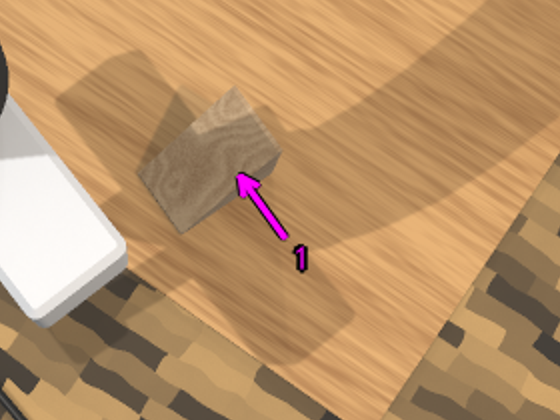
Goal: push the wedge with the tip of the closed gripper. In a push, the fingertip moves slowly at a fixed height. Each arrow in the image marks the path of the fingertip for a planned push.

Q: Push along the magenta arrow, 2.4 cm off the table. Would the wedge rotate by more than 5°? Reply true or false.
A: false
